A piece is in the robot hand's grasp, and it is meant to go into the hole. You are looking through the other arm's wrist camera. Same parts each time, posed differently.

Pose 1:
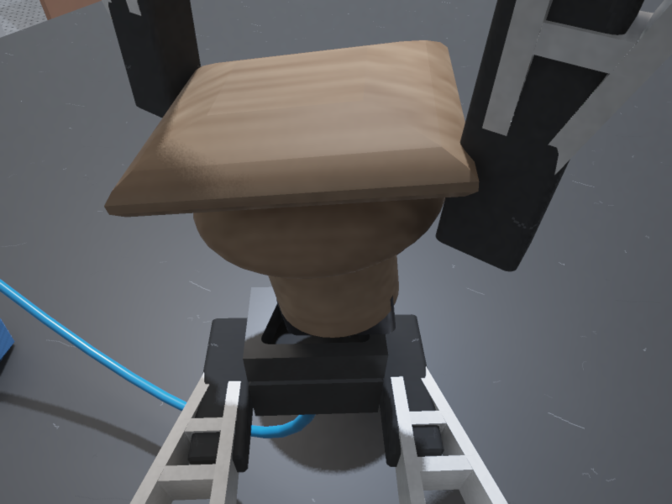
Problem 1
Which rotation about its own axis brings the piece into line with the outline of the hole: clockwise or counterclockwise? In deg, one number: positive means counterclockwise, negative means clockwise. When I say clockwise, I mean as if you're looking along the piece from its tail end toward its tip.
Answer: 7.2

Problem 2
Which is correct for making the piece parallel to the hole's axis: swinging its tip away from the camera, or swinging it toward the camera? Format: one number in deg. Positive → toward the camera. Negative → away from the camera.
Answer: 0.6

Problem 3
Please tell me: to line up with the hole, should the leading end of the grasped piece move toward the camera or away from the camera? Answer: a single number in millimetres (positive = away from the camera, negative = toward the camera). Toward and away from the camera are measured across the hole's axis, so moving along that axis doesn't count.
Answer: 0
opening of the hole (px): (315, 319)
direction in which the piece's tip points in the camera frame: [0.14, 0.70, 0.70]
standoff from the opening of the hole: 2 mm

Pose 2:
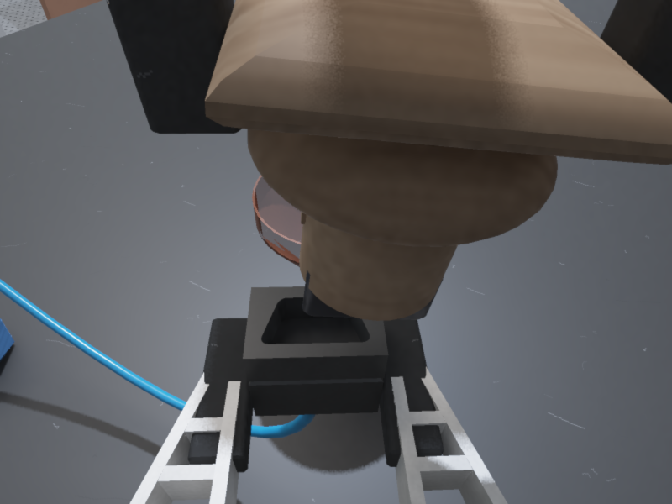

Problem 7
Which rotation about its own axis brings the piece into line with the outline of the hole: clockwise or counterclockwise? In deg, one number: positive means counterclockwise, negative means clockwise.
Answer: -0.2

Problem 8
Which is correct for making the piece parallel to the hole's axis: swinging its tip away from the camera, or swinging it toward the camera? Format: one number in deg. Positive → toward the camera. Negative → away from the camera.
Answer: 2.1

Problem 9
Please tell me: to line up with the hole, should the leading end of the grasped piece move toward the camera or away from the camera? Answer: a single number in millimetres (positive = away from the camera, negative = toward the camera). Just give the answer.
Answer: 4
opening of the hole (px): (315, 319)
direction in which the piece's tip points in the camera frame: [-0.13, 0.68, 0.72]
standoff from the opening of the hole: 13 mm

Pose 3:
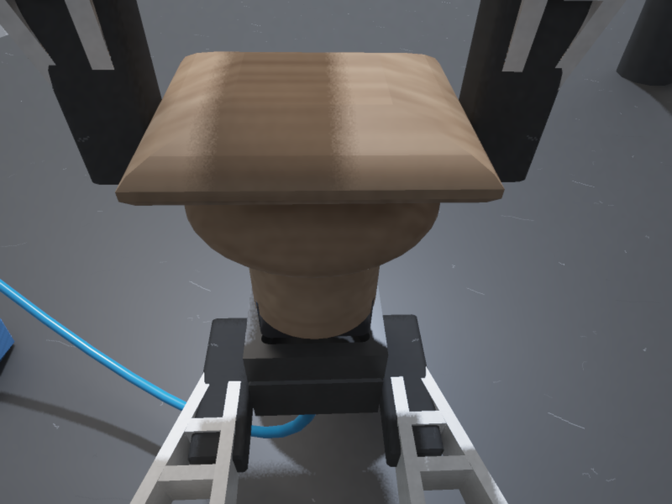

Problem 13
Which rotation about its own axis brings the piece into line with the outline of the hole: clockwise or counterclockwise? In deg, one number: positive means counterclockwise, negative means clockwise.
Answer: 0.0

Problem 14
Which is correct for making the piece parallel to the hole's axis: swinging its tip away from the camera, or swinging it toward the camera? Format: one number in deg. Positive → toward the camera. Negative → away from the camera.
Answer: 0.0

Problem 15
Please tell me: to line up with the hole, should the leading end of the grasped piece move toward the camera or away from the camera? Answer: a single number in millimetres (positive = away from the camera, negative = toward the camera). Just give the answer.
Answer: 0
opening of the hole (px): (315, 319)
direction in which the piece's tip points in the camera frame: [-0.02, 0.72, 0.70]
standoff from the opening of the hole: 1 mm

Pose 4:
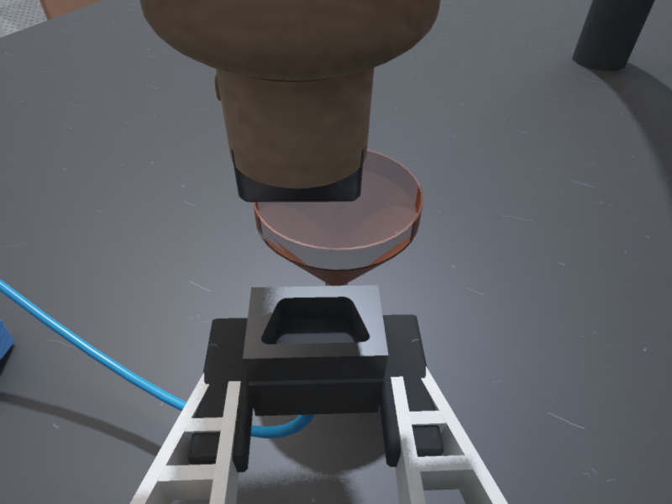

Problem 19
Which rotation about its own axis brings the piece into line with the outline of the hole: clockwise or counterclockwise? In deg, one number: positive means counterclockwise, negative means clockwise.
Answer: 0.3

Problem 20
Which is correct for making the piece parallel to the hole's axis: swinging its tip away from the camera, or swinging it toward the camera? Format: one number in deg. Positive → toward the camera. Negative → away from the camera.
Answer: 1.8

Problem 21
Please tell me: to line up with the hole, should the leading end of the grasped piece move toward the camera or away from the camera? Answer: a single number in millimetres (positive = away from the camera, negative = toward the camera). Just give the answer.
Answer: -11
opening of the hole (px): (315, 319)
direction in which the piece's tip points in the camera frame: [-0.02, 0.69, 0.72]
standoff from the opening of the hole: 25 mm

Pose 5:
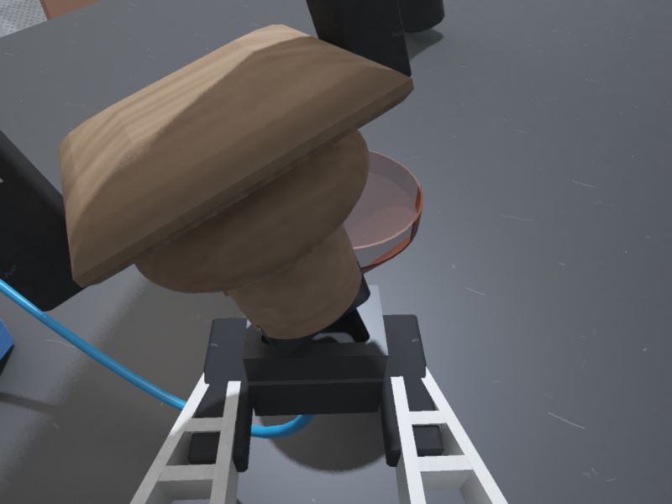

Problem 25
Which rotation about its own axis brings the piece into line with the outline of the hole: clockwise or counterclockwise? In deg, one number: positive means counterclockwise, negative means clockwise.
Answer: -27.3

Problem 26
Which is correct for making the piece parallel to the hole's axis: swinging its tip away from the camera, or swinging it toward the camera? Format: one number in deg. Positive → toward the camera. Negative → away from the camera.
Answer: 0.8

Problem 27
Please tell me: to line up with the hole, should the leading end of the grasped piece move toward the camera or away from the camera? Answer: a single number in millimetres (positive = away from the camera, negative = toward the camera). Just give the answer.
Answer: 0
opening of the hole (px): (315, 319)
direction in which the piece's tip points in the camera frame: [0.30, 0.67, 0.68]
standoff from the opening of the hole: 3 mm

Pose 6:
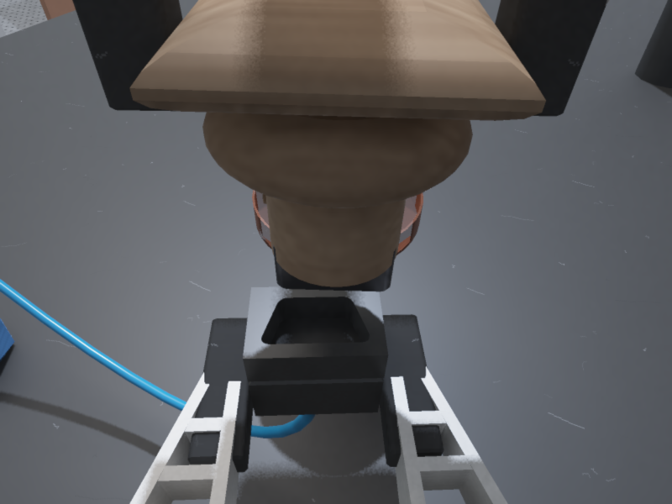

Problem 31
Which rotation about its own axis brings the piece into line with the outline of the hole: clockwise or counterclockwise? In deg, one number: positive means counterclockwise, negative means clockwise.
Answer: 3.7

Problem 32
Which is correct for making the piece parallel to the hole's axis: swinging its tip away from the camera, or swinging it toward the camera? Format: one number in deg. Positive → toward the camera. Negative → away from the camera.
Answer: 0.0

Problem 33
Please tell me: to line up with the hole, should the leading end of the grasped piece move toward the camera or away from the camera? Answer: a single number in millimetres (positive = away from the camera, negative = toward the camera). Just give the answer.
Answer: -4
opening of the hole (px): (315, 319)
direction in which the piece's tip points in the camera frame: [-0.02, 0.72, 0.70]
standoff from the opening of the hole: 10 mm

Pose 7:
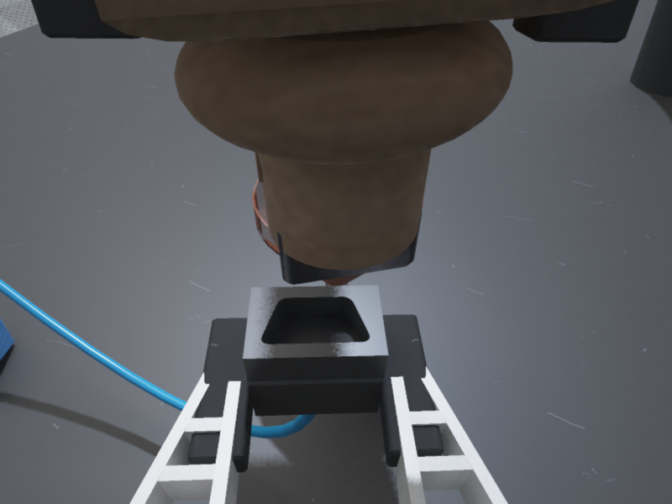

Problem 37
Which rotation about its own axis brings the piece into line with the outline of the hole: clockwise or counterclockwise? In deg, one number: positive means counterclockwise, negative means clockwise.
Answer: -9.9

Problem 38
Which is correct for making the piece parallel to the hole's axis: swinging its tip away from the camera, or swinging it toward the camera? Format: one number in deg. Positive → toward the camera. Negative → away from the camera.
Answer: 0.0

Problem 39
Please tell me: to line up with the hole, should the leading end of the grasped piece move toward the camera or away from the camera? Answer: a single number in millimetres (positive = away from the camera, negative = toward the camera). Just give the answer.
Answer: 3
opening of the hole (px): (315, 319)
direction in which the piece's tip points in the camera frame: [0.00, 0.72, 0.70]
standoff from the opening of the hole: 21 mm

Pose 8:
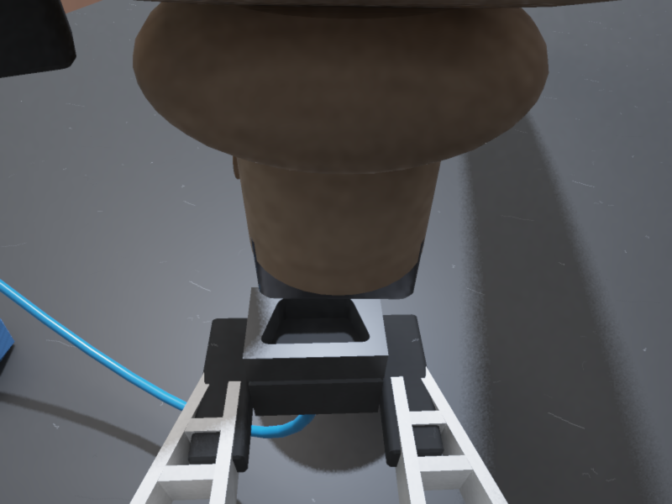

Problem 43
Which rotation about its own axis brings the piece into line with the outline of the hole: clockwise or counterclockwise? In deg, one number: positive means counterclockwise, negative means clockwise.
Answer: 2.3

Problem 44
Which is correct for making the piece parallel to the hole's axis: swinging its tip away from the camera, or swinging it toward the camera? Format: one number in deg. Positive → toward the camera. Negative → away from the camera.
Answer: 0.0

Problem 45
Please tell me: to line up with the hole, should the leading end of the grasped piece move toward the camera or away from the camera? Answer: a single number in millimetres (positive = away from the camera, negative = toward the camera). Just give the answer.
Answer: 11
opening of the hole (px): (315, 319)
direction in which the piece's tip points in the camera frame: [-0.01, 0.72, 0.70]
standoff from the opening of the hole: 26 mm
